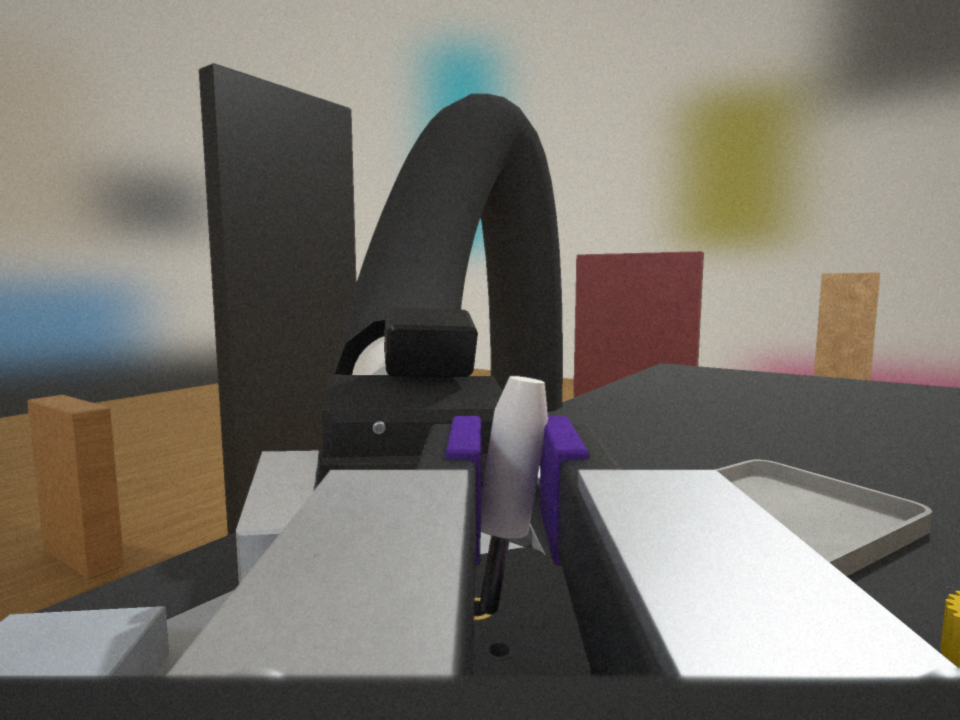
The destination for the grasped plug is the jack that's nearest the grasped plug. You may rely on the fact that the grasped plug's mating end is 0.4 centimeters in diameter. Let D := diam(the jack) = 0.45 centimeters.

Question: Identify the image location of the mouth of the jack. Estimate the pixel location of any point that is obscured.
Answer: x=499, y=649

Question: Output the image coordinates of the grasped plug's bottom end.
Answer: x=488, y=611

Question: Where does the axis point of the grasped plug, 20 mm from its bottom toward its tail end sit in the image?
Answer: x=503, y=517

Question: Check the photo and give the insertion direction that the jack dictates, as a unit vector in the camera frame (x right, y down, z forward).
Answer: [0.00, 0.99, 0.13]

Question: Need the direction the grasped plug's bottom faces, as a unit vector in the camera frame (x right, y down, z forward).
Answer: [-0.16, 0.98, 0.08]

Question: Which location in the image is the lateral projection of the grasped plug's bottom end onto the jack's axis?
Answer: x=499, y=610

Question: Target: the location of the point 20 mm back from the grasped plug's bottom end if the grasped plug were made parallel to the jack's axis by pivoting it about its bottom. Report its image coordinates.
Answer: x=488, y=518

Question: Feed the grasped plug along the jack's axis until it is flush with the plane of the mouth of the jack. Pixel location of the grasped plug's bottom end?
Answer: x=487, y=650

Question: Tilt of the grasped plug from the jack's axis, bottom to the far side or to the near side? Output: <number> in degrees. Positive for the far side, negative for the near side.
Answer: -3

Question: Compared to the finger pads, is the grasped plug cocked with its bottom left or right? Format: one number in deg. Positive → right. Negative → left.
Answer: -9

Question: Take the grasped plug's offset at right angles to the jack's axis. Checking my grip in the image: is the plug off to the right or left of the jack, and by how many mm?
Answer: Left, 2 mm

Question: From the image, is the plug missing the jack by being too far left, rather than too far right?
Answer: Yes

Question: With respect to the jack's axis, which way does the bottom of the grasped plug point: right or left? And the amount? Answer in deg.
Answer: 9° left

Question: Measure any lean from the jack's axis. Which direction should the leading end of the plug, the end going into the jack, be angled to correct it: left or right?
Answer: right

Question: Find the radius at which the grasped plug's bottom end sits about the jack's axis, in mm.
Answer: 2
